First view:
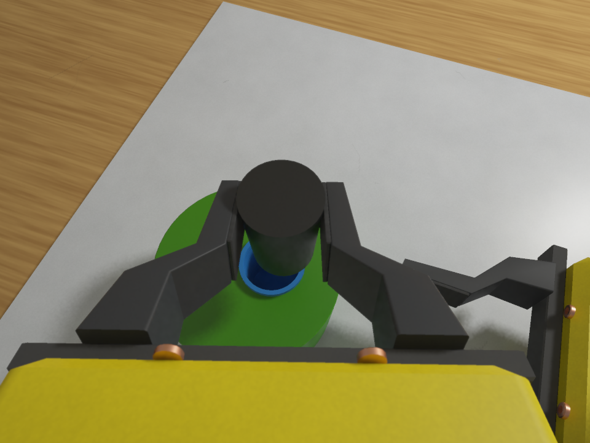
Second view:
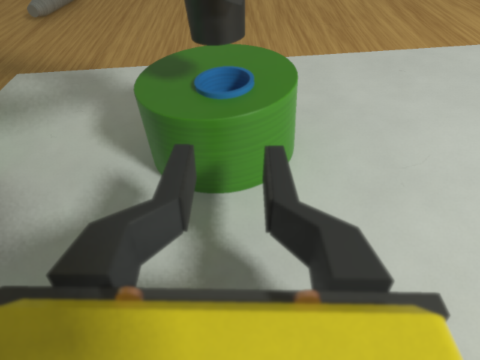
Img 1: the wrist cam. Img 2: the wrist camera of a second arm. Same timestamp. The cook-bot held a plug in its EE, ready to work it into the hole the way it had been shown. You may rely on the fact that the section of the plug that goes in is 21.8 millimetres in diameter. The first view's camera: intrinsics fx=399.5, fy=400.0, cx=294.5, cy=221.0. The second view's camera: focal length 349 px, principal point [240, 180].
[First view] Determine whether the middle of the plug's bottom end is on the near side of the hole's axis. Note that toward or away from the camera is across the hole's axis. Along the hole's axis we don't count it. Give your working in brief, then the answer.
The first view: tip at [283, 246], hole at [271, 262]
The second view: tip at [218, 35], hole at [224, 79]
Let g be the gap along the axis, d the offset away from the first view's camera, and s the offset to the right in the first view
s ≈ 4.7 mm
In the first view it looks 4.5 mm out along the axis: 0.35 g + 0.94 d - 0.04 s = 4.5
In the second view it looks 16.1 mm out along the axis: 0.9 g + 0.17 d - 0.4 s = 16.1
Solving: g = 20.5 mm, d = -2.6 mm
Answer: yes
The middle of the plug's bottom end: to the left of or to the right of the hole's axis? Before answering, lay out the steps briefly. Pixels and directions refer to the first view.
Tip at [283, 246], hole at [271, 262]
Gap along the axis ≈ 20.5 mm
Pushed straight in, it lands at [284, 267]
Its miss has a component of 12.2 px right
Scale that way ≈ 2.62 px/mm
Offset = 12.2 / 2.62 = 4.7 mm
Answer: right
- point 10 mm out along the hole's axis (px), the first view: [270, 252]
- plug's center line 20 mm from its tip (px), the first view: [282, 220]
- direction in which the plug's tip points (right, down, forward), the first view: [-0.01, 0.44, 0.90]
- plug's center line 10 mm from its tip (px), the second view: [215, 6]
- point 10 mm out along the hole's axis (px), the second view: [221, 56]
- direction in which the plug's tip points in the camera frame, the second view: [0.06, 0.74, 0.67]
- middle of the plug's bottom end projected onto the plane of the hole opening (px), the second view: [223, 85]
